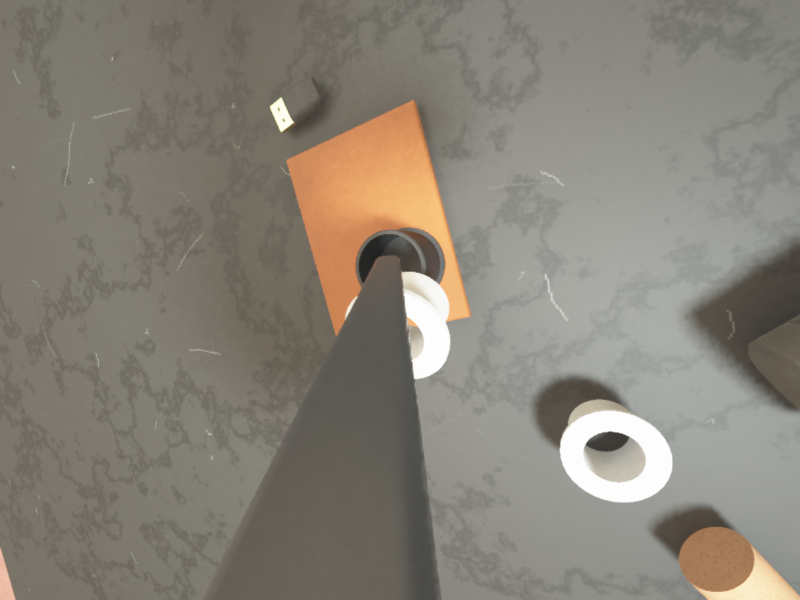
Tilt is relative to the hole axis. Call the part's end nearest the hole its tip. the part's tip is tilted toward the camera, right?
yes
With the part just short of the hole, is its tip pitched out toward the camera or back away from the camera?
Out toward the camera
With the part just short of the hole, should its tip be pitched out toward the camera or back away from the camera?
Back away from the camera
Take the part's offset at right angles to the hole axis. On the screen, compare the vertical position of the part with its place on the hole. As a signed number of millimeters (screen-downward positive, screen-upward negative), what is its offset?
+16.6 mm
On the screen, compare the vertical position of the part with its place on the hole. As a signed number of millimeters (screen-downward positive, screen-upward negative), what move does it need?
-16.6 mm
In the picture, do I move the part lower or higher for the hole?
Move it higher in the picture.
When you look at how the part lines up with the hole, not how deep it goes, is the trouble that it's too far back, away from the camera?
No
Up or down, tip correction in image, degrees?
Down 20°
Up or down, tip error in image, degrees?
Up 20°
